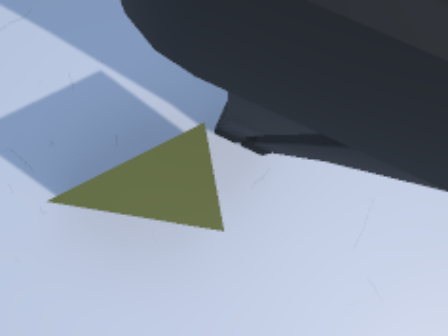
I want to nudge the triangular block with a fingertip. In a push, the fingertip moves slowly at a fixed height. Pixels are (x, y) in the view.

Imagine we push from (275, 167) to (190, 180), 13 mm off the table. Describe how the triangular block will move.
It slides along with almost no turn.
